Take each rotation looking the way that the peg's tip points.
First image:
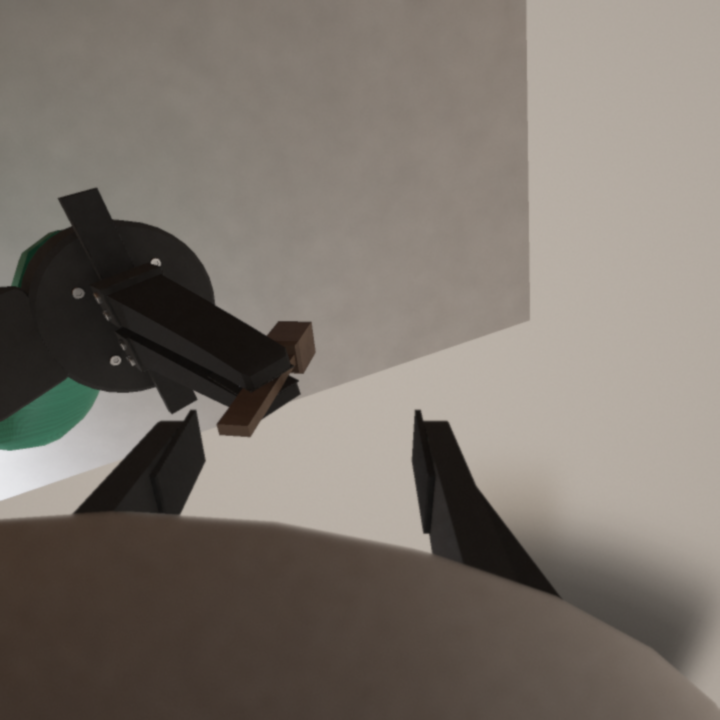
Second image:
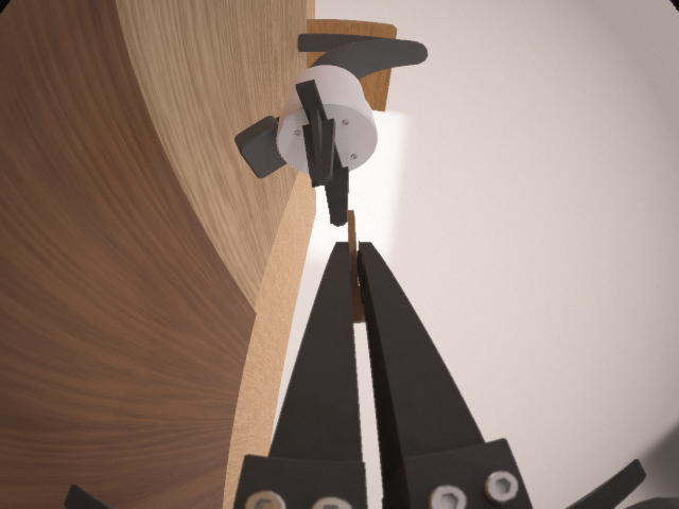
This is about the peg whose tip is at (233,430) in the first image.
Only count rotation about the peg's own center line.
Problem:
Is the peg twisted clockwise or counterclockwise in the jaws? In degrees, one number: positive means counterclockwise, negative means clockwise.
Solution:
+8
